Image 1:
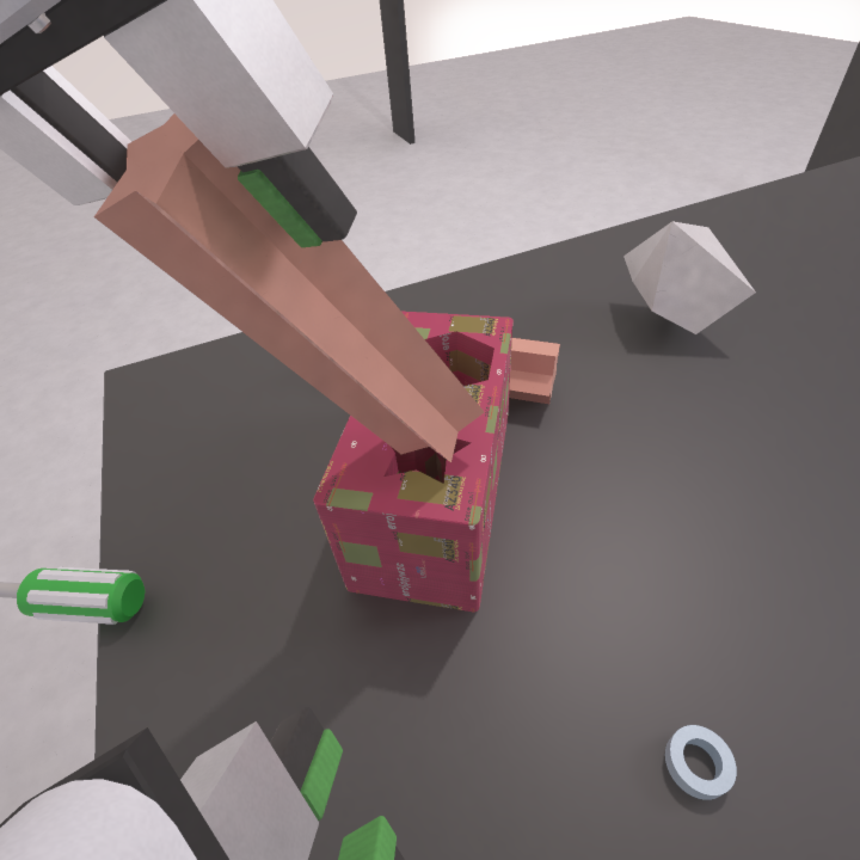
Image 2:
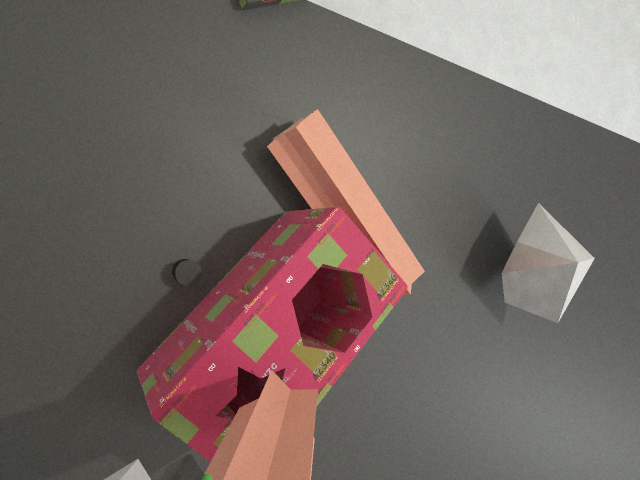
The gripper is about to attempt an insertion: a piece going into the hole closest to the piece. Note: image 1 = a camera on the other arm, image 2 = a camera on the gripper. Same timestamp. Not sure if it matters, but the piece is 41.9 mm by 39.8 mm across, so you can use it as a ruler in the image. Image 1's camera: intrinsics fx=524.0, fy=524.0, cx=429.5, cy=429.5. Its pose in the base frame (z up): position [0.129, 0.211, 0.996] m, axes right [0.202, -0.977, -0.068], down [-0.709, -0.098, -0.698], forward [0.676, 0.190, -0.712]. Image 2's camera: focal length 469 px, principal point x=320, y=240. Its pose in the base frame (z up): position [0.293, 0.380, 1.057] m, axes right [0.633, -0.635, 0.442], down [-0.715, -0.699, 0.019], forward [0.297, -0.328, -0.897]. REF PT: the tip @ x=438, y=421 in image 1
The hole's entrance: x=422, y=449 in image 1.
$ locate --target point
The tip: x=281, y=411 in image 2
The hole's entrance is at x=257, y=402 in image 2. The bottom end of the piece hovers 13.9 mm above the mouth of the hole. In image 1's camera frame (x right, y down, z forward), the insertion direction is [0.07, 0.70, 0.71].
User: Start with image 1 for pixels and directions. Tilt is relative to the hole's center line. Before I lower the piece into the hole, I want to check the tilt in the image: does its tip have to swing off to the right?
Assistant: No

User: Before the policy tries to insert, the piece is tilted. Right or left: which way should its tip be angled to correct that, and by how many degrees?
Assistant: Left, 24 degrees

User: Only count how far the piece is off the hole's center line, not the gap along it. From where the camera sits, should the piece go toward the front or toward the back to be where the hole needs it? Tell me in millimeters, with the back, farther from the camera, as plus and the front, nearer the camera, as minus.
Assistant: -2.8 mm

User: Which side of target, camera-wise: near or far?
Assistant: Far.

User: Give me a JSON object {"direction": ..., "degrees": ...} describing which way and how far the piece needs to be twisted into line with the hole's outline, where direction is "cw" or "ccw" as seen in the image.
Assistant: {"direction": "ccw", "degrees": 13}

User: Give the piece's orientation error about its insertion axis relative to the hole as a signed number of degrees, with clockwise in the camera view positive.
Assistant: 13°

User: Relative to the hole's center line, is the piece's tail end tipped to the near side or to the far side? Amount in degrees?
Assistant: near side, 14°

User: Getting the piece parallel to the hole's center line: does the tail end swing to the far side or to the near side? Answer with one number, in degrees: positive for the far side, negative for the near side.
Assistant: 14

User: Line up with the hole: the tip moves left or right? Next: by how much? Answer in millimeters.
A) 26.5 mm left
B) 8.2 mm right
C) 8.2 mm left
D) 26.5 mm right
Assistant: C
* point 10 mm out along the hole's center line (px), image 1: x=420, y=433
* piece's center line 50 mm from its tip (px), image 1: x=378, y=362
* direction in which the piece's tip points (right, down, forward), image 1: [0.45, 0.42, 0.79]
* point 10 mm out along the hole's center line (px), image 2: x=263, y=408
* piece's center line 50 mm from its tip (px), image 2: x=268, y=458
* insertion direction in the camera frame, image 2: [-0.44, -0.02, 0.90]
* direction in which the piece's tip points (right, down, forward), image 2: [0.03, -0.02, 1.00]
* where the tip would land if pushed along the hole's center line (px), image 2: x=272, y=402
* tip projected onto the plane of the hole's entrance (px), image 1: x=439, y=442

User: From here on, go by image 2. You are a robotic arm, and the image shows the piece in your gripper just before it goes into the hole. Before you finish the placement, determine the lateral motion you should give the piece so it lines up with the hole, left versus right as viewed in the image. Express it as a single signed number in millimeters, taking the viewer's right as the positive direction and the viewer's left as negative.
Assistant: -8.5 mm

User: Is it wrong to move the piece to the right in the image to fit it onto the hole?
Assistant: Yes

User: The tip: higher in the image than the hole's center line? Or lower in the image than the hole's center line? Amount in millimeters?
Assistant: lower, 1.5 mm

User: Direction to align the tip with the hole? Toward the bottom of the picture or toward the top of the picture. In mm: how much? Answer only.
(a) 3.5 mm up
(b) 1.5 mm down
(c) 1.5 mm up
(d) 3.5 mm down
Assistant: c
